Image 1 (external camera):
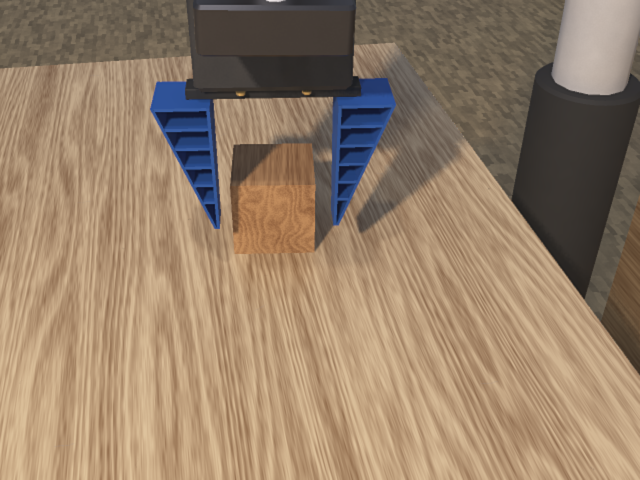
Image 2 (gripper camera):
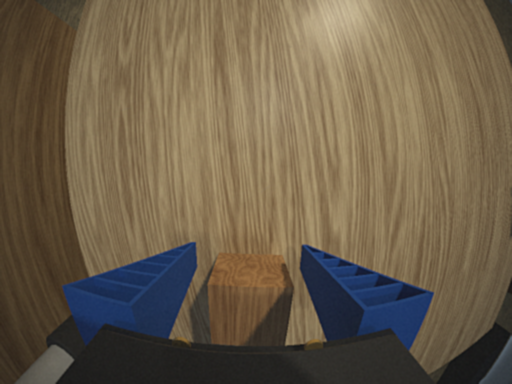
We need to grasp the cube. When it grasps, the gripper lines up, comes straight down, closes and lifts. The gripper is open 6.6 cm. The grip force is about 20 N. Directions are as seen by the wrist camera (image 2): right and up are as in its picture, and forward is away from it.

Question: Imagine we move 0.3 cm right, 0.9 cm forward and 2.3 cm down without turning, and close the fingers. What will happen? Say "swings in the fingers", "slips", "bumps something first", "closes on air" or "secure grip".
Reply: secure grip
